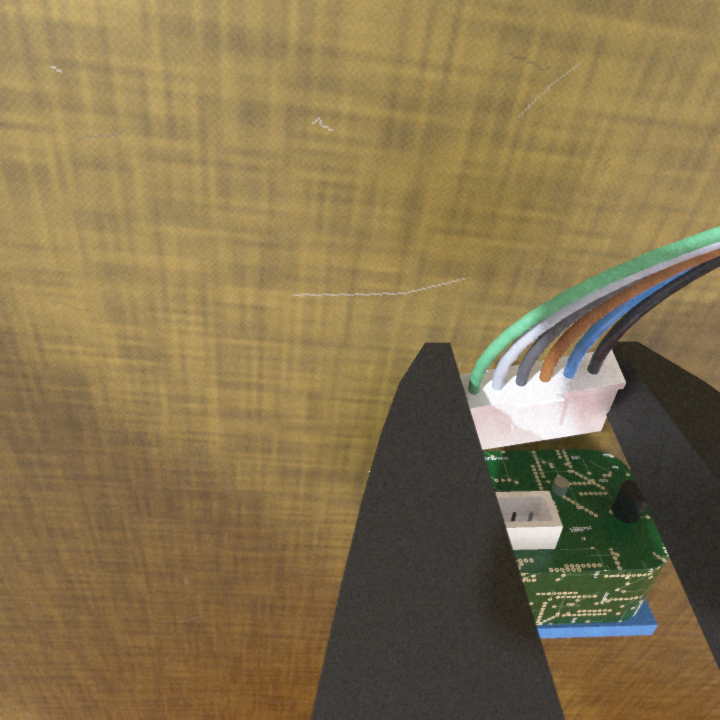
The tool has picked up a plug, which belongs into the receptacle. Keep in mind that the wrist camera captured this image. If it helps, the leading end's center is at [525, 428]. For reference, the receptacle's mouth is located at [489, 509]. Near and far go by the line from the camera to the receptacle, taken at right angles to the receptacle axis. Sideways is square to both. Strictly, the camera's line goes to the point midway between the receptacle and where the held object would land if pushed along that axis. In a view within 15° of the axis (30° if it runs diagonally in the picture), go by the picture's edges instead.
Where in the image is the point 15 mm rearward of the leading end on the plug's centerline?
[531, 392]
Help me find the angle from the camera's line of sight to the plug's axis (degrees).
26°
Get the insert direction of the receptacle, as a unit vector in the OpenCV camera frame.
[0.00, 0.80, 0.60]
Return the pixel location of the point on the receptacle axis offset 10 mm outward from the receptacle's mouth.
[496, 482]
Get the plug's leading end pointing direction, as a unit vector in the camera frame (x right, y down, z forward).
[0.18, 0.54, 0.82]
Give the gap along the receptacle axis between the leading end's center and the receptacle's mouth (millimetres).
28 mm
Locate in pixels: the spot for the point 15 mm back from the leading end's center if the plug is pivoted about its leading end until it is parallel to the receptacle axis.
[540, 371]
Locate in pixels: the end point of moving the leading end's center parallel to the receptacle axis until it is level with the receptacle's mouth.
[503, 513]
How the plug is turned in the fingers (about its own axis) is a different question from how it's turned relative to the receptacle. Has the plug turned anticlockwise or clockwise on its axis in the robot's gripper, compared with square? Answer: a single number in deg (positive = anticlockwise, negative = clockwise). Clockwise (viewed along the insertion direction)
4
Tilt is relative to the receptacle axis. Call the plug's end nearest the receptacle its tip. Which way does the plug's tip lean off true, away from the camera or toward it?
Away
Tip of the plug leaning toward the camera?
No
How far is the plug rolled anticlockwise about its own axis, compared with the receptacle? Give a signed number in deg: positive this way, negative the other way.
2
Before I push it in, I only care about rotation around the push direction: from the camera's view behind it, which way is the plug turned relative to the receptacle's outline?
Counterclockwise
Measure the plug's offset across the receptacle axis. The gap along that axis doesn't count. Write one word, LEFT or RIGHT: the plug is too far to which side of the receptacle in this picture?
RIGHT
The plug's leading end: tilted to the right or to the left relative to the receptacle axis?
right
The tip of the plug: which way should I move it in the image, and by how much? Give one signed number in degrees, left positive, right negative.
3°
